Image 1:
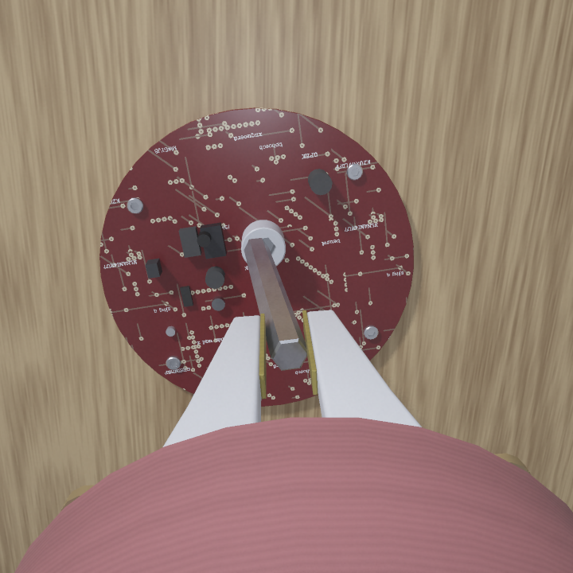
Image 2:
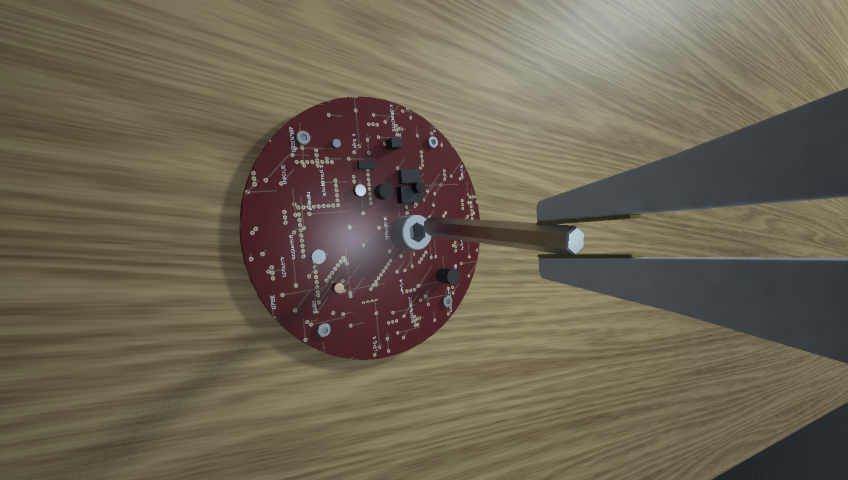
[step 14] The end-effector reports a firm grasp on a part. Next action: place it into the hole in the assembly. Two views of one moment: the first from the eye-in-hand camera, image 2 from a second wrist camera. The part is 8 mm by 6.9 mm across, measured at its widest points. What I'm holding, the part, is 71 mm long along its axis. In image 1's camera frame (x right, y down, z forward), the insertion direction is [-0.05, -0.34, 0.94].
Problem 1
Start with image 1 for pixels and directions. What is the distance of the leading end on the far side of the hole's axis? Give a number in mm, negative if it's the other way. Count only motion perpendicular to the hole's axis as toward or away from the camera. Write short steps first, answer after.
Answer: Image 1: leading end at (256, 248), hole at (263, 249)
Image 2: leading end at (430, 226), hole at (417, 232)
Let g be the gap along the axis, d the offset away from image 1's camera, and s the offset to the right in image 1
s ≈ -2.4 mm
In image 1 it looks -0.4 mm out along the axis: 0.29 g + 0.96 d + 0.02 s = -0.4
In image 2 it looks 5.4 mm out along the axis: 0.53 g - 0.84 d - 0.07 s = 5.4
Solving: g = 6.3 mm, d = -2.3 mm
So: -2.3
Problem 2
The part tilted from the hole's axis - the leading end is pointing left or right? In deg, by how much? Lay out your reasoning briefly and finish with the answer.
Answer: Leading end at (256, 248)
50 mm back along its center line: (276, 313)
If it were straight, that would be at (256, 309)
The difference has a component of 19.9 px right
At about 4.24 px/mm, that's 19.9 / 4.24 = 4.7 mm
Its rear end leans asin(4.7 / 50) = 5° that way, so its leading end points left
So: Left, 5°
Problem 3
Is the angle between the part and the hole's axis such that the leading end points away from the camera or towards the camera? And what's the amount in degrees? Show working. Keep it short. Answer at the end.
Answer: Leading end at (256, 248)
50 mm back along its center line: (276, 313)
If it were straight, that would be at (256, 309)
The difference has a component of 4.8 px away from the camera
At about 3.9 px/mm, that's 4.8 / 3.9 = 1.2 mm
Its rear end leans asin(1.2 / 50) = 1° that way, so its leading end points towards the camera
So: Towards, 1°
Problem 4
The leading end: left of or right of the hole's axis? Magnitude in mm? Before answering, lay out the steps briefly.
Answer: Leading end at (256, 248), hole at (263, 249)
Gap along the axis ≈ 6.2 mm
Pushed straight in, it lands at (256, 242)
Its miss has a component of 7.2 px left
Scale that way ≈ 3.04 px/mm
Offset = 7.2 / 3.04 = 2.4 mm
So: Left, 2.4 mm
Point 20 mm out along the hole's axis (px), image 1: (264, 268)
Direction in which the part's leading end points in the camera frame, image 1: [-0.15, -0.36, 0.92]
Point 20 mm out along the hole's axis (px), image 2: (445, 231)
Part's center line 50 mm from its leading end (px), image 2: (518, 235)
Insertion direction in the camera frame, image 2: [-0.55, 0.01, 0.84]
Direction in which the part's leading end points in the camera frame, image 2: [-0.52, -0.08, 0.85]
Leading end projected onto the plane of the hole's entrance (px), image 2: (422, 226)
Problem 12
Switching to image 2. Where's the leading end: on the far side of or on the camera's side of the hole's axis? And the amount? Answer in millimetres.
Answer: Far side, 2.5 mm
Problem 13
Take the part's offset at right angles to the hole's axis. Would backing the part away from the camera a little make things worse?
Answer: Yes
